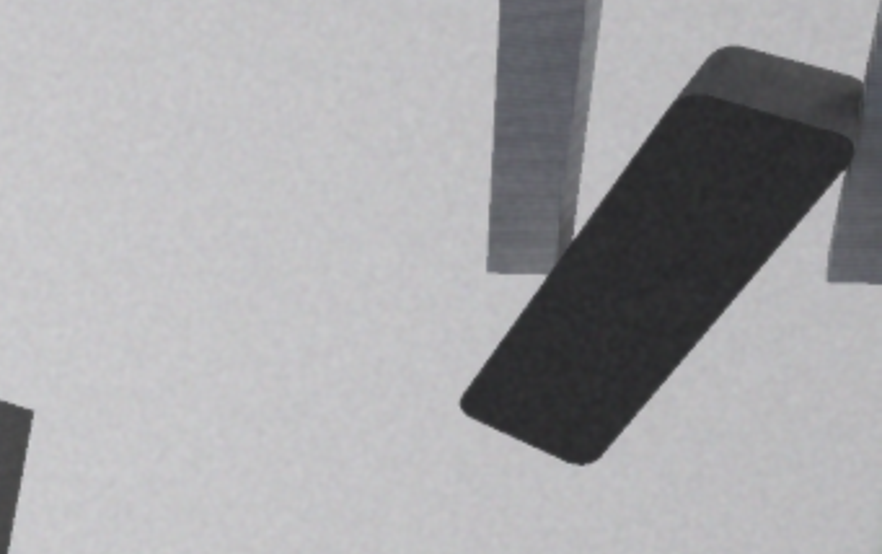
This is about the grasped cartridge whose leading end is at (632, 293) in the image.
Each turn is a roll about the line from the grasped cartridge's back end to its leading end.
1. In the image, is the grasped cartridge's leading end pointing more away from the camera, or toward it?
toward
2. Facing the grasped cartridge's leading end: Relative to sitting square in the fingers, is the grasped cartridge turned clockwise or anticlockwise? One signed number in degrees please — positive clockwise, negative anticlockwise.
24
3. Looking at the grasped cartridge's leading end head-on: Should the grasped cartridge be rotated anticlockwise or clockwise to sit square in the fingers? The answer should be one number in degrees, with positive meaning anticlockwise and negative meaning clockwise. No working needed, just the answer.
24
